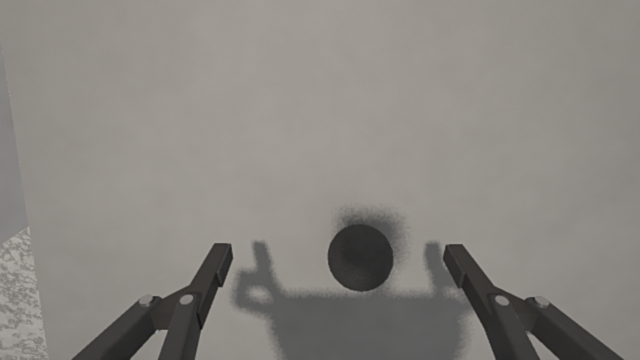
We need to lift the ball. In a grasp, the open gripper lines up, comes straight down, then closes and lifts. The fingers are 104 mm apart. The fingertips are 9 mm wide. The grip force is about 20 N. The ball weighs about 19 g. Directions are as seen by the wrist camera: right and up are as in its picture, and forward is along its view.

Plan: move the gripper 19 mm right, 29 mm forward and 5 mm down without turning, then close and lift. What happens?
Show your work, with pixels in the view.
Open fingertips: [278, 248] and [455, 248]
Their height above the table: 21 mm
Way in: clear.
The fingers overlap it by 18 mm from their tips.
Width at the pads: 37 mm
Once gripped, the pads press on it about 15° from head-on.
Weight: about 19 g
Center of mass: [360, 257], 8 mm horizontally from the middle of where it's gripped
The pads can hold that.
Answer: It's held firmly, and lifts cleanly.

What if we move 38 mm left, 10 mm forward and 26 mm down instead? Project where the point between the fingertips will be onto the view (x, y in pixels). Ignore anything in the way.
[265, 295]
